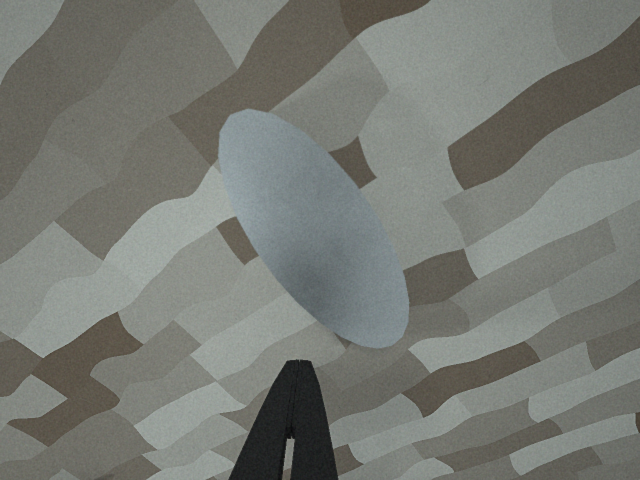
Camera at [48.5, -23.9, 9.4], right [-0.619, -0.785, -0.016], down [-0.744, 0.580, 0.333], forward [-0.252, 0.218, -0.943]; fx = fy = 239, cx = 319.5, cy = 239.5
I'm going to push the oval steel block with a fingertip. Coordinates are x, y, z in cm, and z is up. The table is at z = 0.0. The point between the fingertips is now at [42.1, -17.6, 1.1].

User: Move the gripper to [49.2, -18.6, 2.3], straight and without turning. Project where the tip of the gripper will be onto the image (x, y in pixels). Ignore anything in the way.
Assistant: [180, 246]

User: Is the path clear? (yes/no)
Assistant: yes

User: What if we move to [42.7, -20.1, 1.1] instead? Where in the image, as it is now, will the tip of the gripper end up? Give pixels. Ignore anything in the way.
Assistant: [336, 328]

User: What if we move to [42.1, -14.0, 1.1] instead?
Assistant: [242, 399]

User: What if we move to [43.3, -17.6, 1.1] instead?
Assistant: [282, 348]

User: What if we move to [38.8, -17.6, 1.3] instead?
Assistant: [344, 411]
